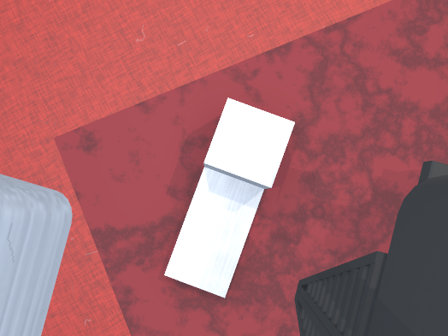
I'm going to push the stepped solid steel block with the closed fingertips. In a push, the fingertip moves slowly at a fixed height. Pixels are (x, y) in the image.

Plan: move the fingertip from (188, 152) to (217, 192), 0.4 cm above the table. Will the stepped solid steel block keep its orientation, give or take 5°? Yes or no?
No

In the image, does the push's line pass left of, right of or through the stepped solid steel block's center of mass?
Left of it

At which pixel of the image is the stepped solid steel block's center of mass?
(237, 169)

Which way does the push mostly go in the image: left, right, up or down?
down
